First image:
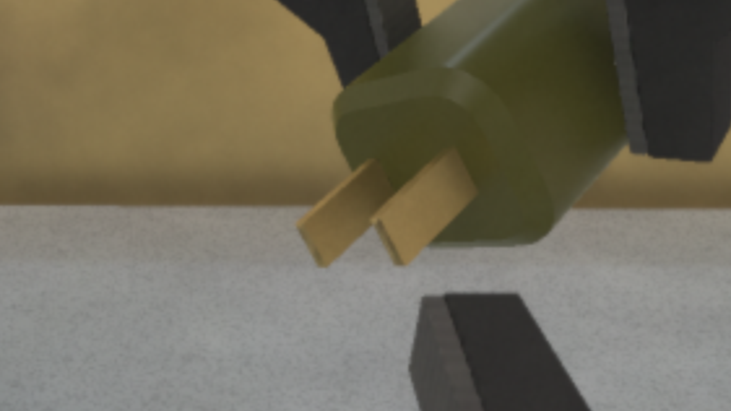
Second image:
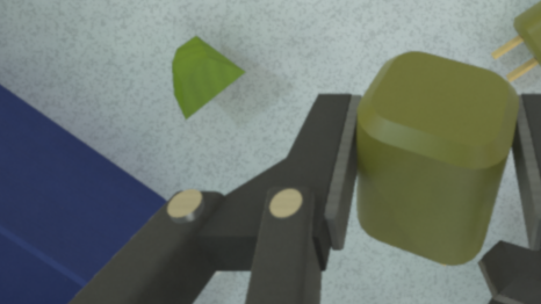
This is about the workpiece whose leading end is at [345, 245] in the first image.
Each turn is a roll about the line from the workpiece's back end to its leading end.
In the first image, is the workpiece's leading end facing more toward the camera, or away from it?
Toward
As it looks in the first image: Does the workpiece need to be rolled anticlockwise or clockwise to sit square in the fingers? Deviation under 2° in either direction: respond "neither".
Clockwise
